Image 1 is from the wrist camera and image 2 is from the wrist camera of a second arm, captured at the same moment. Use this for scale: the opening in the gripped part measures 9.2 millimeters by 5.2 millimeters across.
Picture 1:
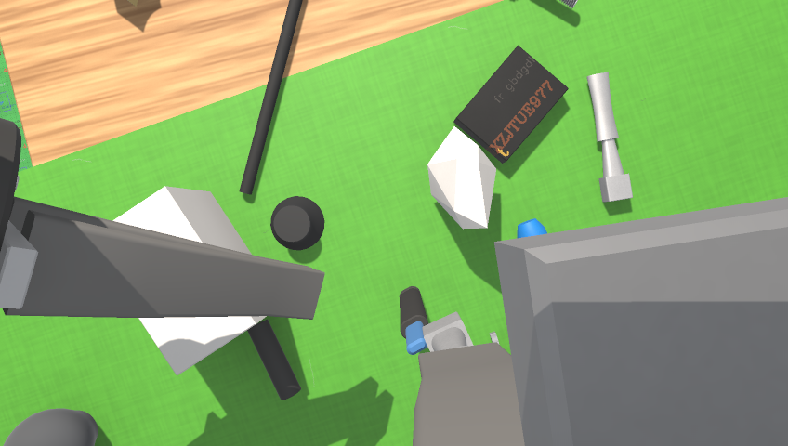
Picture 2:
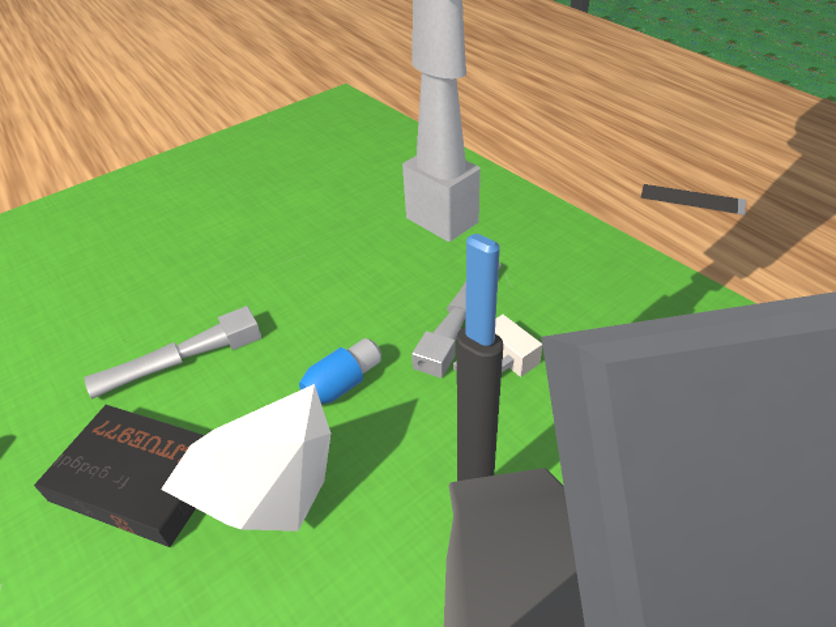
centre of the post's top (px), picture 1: (417, 347)
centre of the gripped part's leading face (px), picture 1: (445, 331)
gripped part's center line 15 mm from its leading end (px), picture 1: (448, 341)
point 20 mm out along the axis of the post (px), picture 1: (419, 362)
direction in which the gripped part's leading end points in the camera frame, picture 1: [0.02, -0.01, 1.00]
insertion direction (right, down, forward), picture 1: [0.01, -0.02, 1.00]
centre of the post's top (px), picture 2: (483, 239)
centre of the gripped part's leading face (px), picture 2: (442, 220)
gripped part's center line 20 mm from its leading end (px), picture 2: (440, 145)
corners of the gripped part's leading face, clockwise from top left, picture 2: (404, 218), (435, 199), (480, 222), (449, 243)
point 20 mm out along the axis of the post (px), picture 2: (485, 163)
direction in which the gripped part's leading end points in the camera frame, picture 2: [0.05, 0.71, 0.70]
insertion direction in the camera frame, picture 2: [0.05, 0.72, 0.70]
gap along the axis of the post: 0.2 mm
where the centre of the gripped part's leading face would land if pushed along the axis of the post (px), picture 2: (442, 221)
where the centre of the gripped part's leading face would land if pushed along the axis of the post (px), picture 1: (445, 331)
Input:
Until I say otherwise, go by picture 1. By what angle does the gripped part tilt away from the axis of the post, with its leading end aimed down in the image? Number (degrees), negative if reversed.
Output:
0
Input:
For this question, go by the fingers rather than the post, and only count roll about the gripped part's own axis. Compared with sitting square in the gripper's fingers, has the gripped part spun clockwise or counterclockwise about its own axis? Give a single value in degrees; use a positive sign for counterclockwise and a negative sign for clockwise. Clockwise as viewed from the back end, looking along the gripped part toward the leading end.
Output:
16
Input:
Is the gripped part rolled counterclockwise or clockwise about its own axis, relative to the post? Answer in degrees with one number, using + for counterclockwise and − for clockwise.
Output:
-5
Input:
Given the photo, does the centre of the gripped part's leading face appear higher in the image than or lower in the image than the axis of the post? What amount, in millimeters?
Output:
6.0 mm higher
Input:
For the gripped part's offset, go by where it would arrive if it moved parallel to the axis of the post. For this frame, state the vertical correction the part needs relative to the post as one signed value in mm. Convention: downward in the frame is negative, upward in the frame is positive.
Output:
-6.0 mm
